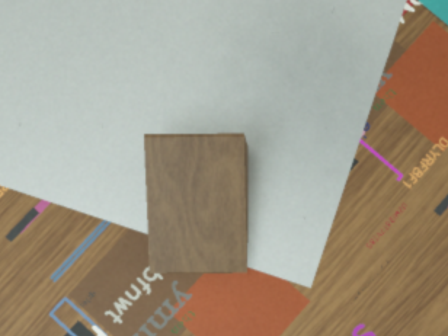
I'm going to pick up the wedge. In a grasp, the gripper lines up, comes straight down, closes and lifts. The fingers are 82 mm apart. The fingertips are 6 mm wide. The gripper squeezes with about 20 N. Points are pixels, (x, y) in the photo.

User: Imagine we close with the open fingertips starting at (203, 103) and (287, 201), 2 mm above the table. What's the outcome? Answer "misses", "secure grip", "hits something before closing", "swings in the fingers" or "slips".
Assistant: slips
